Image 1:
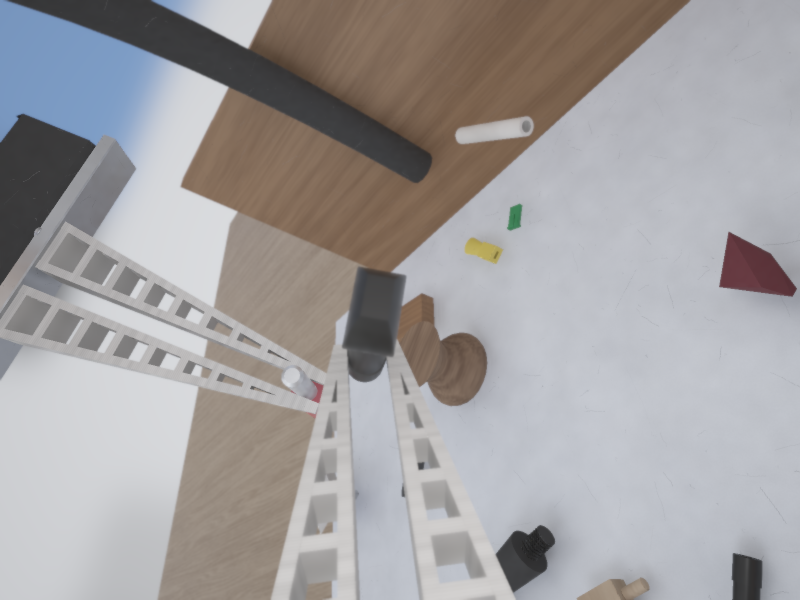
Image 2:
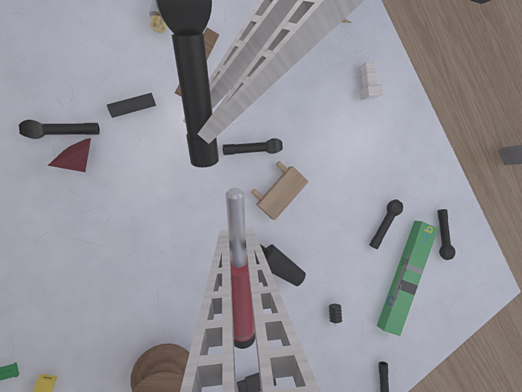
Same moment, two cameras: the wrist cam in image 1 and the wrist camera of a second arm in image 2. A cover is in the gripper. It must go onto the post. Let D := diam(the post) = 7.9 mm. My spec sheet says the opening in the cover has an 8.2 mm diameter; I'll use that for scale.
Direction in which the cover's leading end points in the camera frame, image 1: [-0.11, 0.29, 0.95]
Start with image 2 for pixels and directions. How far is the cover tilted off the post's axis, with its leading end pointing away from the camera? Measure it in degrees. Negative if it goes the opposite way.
-3
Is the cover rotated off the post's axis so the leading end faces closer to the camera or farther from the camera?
Closer
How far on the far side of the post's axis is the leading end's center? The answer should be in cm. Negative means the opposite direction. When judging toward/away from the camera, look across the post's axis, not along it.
2.3
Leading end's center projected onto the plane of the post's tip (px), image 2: [205, 165]
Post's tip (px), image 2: [234, 191]
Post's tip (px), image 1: [292, 375]
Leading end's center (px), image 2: [204, 161]
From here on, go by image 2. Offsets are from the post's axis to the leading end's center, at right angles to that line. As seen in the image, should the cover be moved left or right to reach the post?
Right
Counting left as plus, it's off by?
12 mm
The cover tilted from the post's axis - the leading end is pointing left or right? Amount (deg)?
1° right
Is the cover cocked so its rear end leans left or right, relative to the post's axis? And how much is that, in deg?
1° left
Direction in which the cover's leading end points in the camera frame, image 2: [0.02, 0.83, 0.56]
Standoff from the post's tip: 0.2 cm
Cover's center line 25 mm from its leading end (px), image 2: [197, 107]
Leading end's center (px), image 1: [364, 363]
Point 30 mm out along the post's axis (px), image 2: [230, 123]
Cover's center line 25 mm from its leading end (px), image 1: [367, 348]
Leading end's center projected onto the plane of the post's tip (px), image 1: [364, 365]
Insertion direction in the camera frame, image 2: [0.00, 0.80, 0.60]
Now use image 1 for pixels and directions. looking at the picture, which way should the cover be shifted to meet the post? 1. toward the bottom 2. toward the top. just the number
1
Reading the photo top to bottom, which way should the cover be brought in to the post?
Toward the bottom
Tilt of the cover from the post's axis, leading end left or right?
Left
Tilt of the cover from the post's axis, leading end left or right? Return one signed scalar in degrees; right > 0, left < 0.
-3
